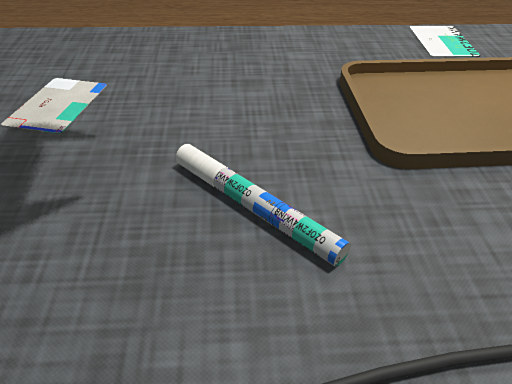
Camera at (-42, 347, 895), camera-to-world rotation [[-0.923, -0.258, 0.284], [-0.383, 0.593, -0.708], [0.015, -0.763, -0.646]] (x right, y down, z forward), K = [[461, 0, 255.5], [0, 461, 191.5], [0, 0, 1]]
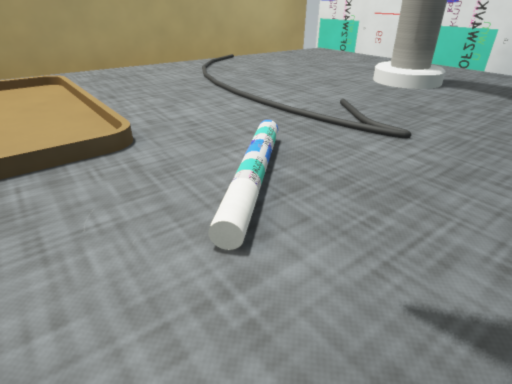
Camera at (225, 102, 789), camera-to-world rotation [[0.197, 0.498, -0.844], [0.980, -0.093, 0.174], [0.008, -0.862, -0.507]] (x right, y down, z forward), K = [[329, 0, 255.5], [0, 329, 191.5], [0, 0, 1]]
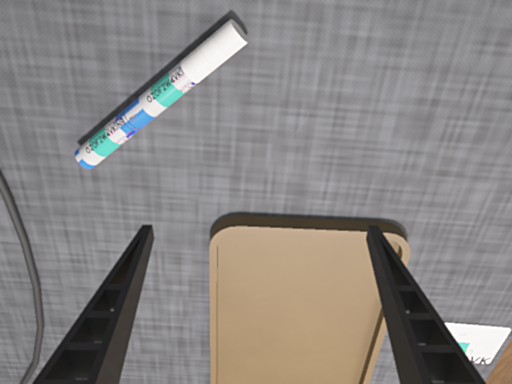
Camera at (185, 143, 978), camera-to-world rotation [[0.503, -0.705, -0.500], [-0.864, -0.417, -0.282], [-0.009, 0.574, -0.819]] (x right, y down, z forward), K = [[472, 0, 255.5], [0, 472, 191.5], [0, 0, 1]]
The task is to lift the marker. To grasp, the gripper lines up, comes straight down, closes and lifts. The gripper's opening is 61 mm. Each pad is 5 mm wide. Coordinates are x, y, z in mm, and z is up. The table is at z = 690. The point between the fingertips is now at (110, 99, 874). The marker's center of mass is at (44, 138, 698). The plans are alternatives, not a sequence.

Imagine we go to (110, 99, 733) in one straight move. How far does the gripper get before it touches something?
All the way

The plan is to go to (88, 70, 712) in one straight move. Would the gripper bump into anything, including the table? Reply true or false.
false

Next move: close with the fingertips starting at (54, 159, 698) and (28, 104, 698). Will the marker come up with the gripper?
Yes.

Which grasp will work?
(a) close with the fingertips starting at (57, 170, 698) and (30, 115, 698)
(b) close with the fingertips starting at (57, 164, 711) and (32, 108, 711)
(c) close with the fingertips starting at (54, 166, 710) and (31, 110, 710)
(a)

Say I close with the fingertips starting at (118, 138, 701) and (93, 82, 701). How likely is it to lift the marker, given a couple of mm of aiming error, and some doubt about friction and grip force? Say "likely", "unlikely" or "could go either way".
could go either way

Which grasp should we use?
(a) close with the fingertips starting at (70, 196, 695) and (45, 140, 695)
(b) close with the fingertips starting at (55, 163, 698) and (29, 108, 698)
(b)

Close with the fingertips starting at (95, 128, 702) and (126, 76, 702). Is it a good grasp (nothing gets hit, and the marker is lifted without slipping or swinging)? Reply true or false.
false

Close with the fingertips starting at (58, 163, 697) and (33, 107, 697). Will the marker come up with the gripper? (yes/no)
yes

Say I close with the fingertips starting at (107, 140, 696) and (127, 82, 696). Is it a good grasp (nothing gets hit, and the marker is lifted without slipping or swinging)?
No
